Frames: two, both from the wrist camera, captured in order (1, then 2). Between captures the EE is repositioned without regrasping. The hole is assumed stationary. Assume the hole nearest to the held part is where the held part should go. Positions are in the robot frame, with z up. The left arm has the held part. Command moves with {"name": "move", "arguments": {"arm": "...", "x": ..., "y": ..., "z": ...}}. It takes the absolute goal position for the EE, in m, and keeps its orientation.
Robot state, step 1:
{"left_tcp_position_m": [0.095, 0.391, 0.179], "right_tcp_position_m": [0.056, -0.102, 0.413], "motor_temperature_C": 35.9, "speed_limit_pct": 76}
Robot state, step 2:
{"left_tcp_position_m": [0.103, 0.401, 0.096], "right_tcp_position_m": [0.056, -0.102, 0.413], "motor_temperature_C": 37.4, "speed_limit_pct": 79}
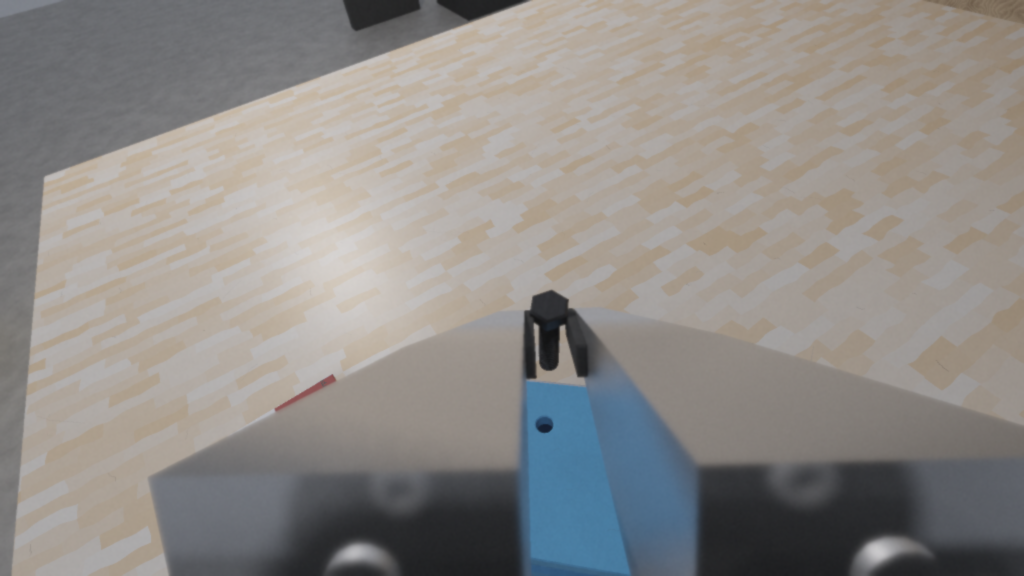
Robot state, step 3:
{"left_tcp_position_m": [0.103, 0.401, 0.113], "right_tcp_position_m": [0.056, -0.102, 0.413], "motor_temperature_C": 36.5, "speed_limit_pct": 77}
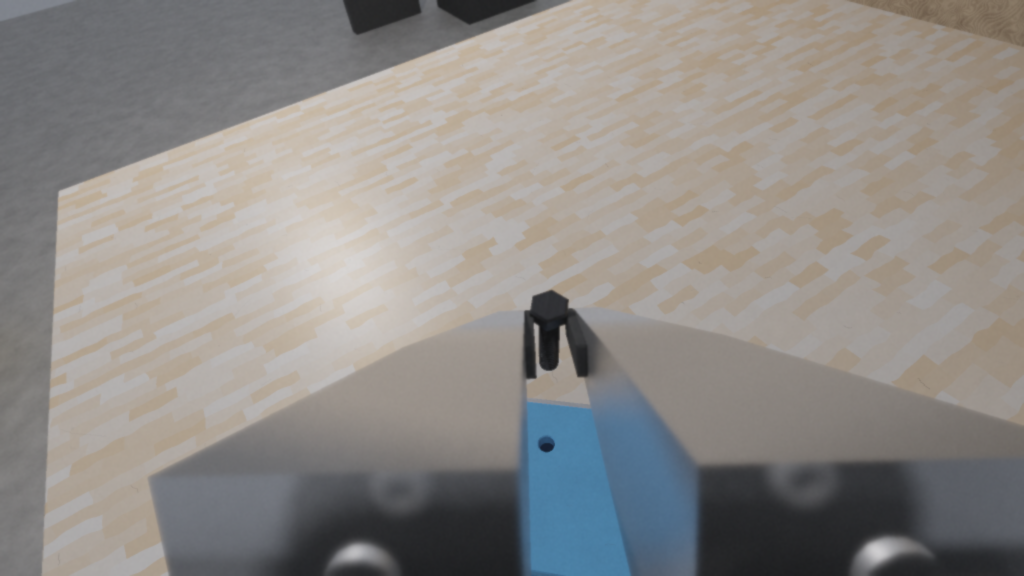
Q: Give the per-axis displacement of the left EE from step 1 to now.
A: [0.008, 0.010, -0.066]
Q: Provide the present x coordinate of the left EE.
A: 0.103 m
